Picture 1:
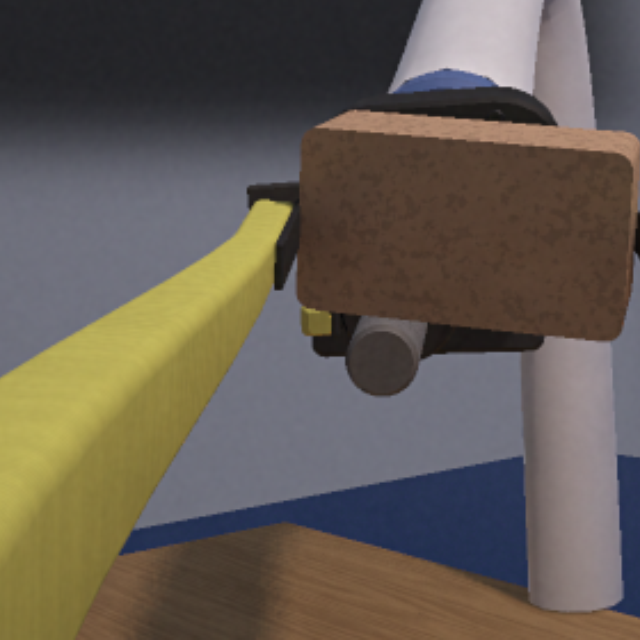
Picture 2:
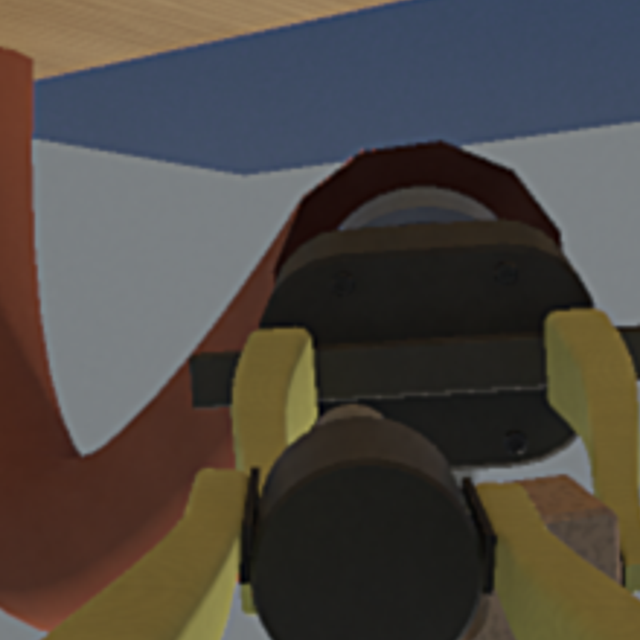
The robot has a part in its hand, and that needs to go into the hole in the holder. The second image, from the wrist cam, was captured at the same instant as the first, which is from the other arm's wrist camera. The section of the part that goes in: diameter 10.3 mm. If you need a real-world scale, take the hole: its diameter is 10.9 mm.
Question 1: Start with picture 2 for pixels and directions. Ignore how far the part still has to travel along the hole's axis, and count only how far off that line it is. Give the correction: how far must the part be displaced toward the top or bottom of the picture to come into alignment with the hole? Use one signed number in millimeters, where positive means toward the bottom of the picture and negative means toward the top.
+22 mm

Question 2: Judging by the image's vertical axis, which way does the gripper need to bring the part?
Down

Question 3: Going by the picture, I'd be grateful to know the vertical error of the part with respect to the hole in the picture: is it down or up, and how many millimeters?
Up, 22 mm

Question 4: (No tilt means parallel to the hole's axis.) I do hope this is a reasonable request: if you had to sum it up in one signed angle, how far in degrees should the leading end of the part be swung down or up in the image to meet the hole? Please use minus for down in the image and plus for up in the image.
+3°

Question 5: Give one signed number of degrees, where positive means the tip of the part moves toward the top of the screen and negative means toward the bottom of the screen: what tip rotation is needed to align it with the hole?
3

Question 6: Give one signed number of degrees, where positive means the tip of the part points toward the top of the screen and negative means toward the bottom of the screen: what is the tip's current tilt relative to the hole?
-3

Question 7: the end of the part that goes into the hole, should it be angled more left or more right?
left

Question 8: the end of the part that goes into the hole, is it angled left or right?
right

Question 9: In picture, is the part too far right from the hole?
No

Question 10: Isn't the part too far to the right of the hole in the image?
No

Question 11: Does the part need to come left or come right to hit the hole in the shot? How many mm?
Right, 13 mm
